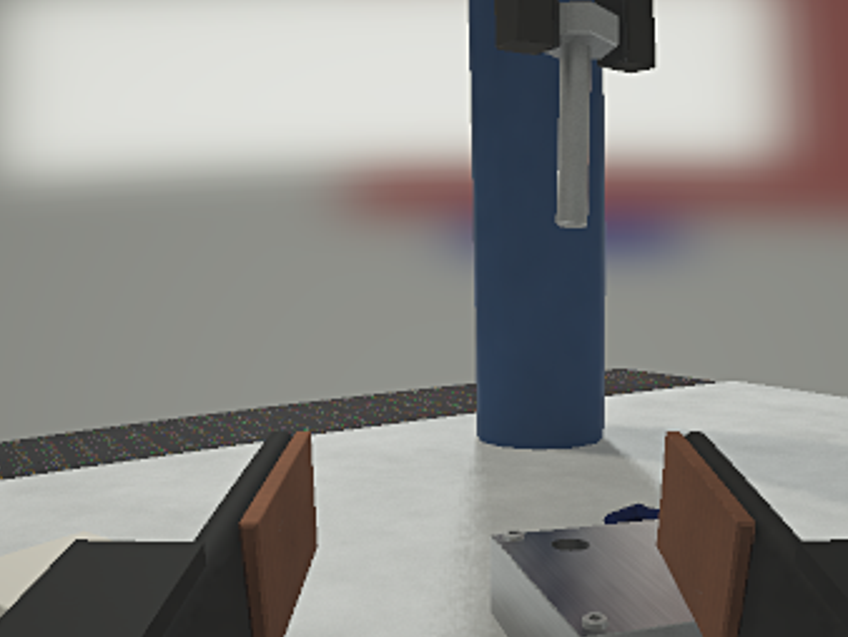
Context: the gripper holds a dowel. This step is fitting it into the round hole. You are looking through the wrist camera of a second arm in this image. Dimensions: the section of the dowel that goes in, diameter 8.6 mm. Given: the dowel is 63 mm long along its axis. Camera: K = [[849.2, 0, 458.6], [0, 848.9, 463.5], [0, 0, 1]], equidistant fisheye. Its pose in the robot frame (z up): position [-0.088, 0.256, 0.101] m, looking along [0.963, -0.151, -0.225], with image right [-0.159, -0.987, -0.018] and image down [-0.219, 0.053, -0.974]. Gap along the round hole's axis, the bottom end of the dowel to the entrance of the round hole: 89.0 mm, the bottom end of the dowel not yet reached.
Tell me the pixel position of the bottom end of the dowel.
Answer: [571, 226]
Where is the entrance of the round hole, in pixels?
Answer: [570, 544]
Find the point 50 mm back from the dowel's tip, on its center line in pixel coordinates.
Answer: [575, 56]
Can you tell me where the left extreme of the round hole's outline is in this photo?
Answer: [551, 544]
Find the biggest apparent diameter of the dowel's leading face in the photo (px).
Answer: 27 px
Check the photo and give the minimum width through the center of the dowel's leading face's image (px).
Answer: 4 px
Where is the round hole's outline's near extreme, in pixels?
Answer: [570, 551]
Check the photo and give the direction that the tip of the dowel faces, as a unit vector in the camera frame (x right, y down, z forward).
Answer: [-0.04, 0.99, 0.12]
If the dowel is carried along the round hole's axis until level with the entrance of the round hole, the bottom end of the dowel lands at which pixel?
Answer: [570, 537]
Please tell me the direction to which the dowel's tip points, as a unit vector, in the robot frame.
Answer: [-0.10, 0.07, -0.99]
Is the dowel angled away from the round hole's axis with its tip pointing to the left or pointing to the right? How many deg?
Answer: Left, 2°
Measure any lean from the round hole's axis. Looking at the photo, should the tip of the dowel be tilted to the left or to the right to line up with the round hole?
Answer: To the right.
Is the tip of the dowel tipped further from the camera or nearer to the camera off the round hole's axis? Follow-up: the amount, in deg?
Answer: Nearer, 7°
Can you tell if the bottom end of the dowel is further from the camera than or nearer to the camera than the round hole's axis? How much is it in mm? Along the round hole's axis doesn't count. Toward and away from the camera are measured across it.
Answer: Hard to tell from this view: probably between 1 mm further and 11 mm further. I'd look again from closer, or from another side.
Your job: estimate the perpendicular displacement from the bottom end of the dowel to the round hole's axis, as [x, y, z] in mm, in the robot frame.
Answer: [-6.2, 1.8, 0.0]
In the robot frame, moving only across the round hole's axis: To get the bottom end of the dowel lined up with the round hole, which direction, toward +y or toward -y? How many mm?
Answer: +y, 2 mm
